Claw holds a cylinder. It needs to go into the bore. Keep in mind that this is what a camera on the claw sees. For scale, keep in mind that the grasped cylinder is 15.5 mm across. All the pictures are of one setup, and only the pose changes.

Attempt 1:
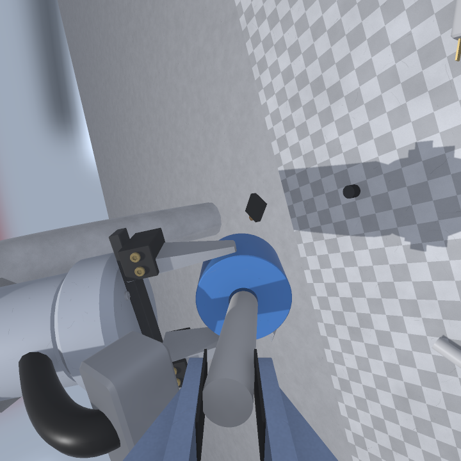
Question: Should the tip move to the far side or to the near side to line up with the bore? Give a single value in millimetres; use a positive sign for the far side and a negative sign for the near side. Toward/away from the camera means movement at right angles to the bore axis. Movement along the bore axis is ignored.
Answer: 0
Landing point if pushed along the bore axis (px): [243, 301]

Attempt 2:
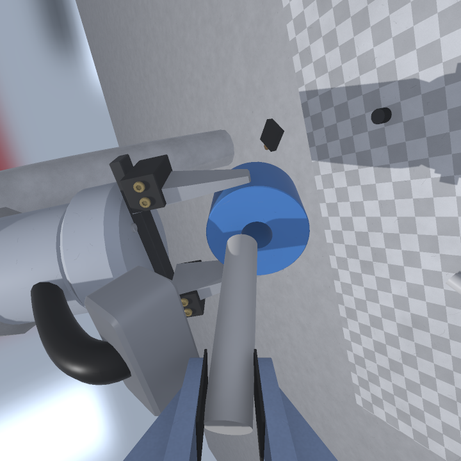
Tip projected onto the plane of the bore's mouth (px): [242, 235]

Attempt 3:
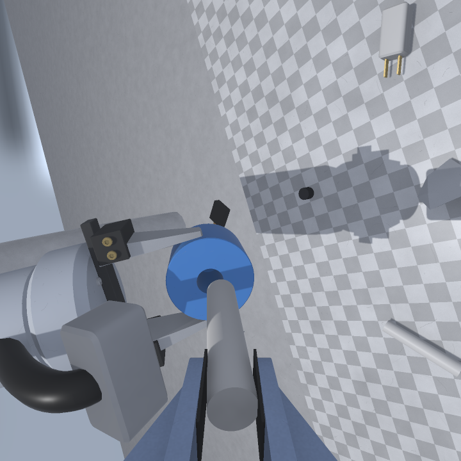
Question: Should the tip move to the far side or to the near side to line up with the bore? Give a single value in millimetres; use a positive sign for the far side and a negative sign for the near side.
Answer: 1
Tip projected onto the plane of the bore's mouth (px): [217, 278]

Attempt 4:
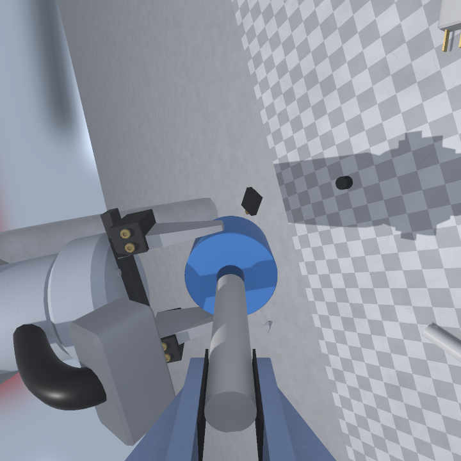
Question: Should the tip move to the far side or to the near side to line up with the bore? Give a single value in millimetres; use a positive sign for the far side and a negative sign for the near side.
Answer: 0
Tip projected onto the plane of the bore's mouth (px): [230, 278]

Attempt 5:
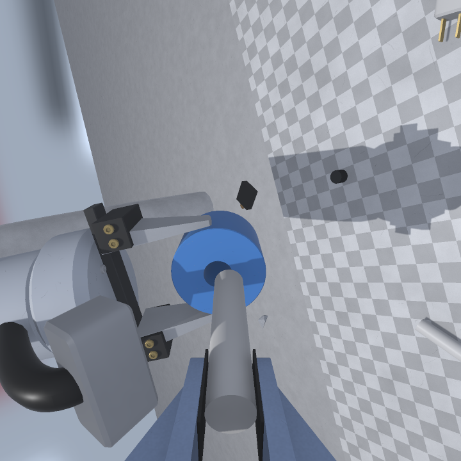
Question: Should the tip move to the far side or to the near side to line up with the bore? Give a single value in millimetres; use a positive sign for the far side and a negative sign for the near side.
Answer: 0
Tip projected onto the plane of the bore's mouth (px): [228, 275]

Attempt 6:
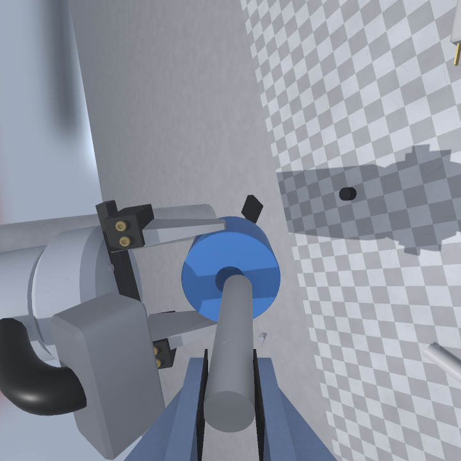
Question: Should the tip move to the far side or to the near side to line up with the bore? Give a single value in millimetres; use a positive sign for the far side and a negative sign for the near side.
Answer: -4
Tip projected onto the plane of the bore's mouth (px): [237, 287]

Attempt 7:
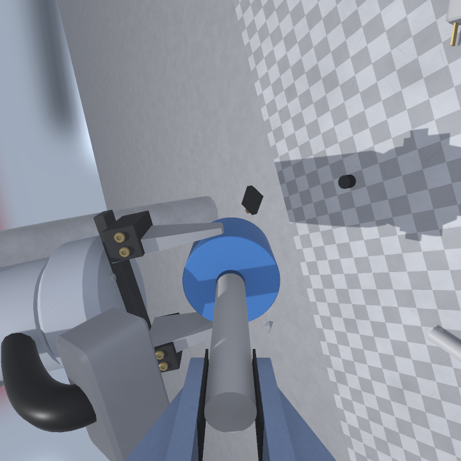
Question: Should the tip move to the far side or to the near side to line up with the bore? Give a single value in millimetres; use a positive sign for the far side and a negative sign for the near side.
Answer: 0
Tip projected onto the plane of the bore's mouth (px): [230, 284]
